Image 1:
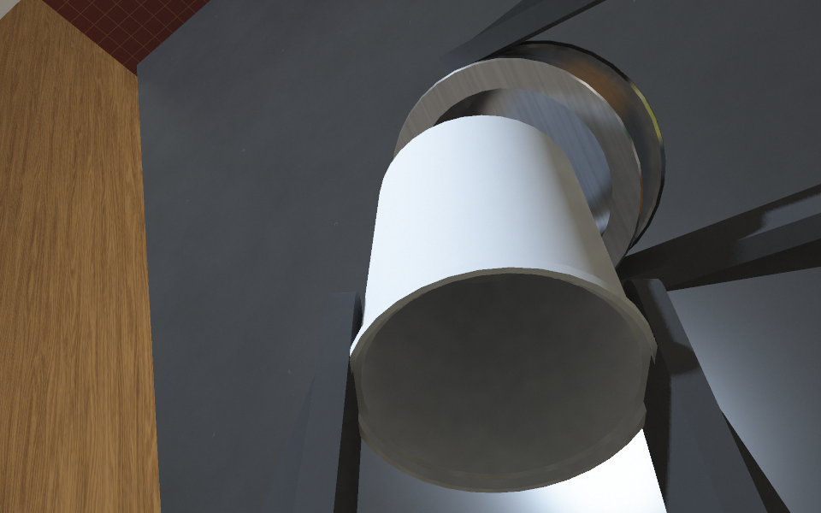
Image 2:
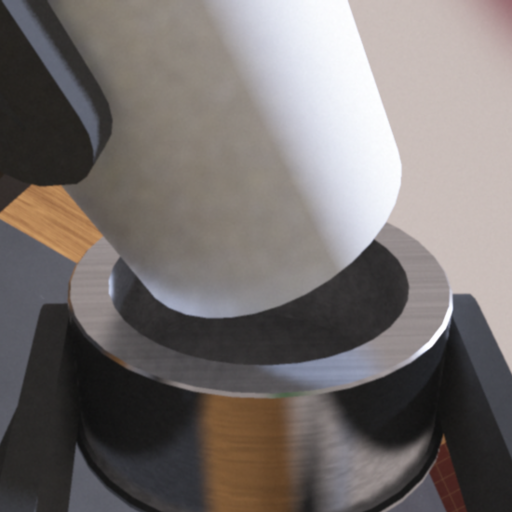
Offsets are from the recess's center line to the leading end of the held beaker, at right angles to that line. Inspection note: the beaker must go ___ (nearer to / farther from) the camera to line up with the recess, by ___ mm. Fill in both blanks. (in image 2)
Nearer to, 4 mm
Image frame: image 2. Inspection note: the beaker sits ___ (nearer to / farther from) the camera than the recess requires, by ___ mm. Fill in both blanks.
Farther from, 4 mm
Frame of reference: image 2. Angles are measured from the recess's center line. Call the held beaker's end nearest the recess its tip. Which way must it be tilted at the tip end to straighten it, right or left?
left
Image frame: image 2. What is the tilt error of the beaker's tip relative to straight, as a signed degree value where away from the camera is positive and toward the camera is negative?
+16°
